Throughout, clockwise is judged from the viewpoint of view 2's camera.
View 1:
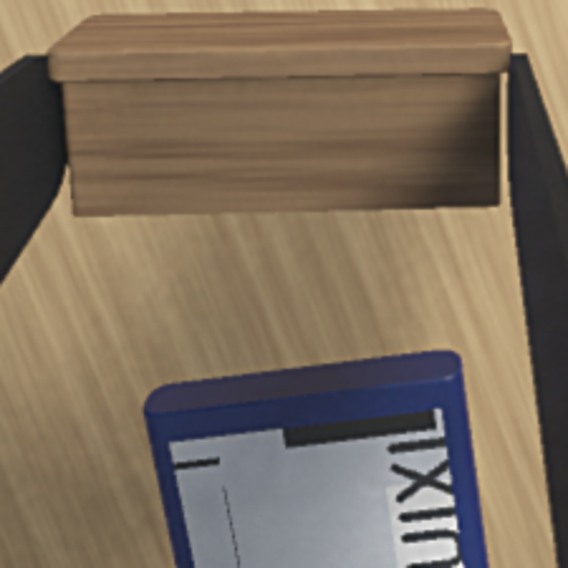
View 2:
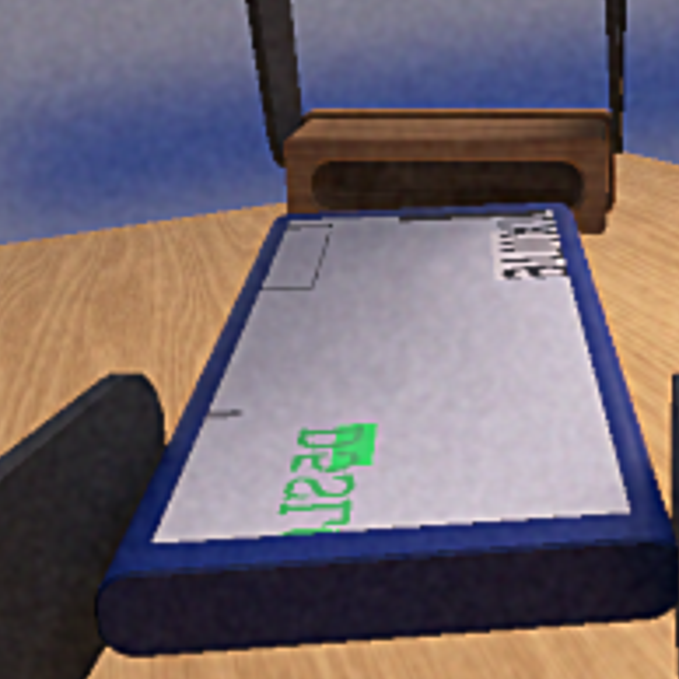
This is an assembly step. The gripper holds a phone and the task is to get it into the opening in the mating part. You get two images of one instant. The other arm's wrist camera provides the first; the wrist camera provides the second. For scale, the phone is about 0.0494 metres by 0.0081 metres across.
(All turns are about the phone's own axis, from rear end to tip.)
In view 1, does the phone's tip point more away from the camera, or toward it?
toward
